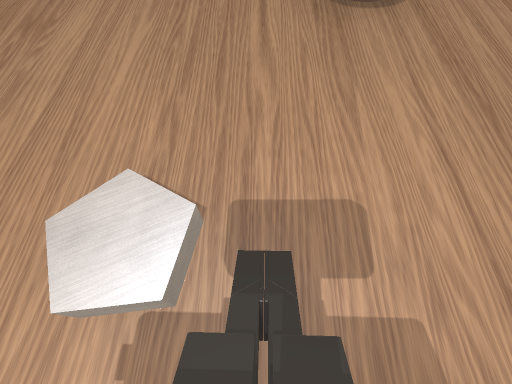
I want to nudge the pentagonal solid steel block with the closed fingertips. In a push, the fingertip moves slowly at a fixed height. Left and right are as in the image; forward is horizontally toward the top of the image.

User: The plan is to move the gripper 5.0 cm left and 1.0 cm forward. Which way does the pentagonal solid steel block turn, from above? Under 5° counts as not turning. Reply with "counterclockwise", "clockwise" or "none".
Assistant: none
